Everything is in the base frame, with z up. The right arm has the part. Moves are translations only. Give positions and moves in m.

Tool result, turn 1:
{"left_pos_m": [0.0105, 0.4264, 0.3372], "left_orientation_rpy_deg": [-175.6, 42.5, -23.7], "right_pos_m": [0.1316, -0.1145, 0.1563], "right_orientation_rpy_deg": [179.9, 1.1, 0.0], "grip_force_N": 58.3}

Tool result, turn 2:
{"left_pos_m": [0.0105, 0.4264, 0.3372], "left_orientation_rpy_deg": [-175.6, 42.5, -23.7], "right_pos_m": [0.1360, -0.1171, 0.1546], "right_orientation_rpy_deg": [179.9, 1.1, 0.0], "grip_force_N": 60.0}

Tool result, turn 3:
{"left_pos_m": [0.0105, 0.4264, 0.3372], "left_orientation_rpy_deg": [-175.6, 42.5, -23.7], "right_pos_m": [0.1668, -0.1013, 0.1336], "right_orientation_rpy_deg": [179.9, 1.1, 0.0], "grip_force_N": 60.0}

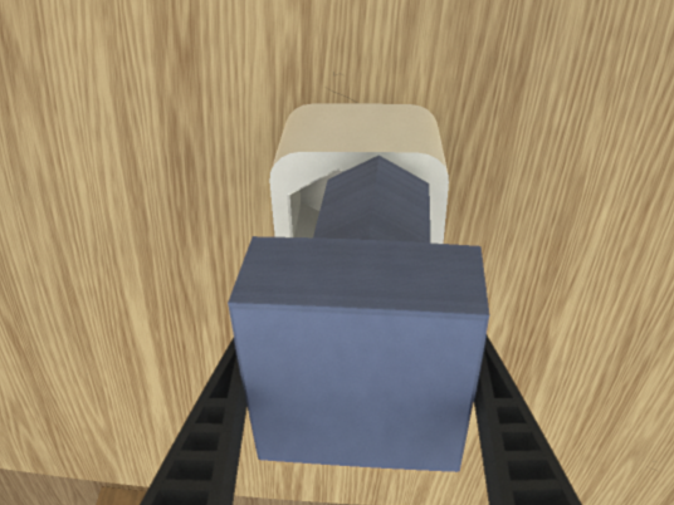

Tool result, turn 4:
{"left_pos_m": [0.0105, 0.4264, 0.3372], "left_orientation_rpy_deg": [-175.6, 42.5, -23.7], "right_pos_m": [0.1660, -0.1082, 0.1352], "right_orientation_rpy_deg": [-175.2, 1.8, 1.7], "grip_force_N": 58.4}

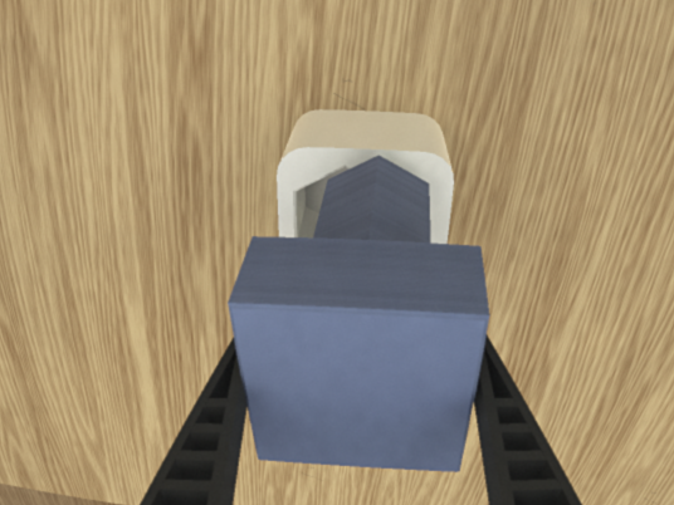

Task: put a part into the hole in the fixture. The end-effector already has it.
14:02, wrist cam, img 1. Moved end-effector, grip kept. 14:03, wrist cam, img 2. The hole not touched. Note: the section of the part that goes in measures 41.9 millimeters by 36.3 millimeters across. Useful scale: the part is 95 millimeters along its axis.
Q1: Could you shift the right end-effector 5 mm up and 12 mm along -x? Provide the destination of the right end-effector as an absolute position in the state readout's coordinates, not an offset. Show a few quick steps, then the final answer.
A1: Now at [0.1660, -0.1082, 0.1352]
Move by [-0.0120, 0.0000, 0.0050]
x: 0.1660 - 0.0120 = 0.1540
y: -0.1082 + 0.0000 = -0.1082
z: 0.1352 + 0.0050 = 0.1402
=> [0.1540, -0.1082, 0.1402]
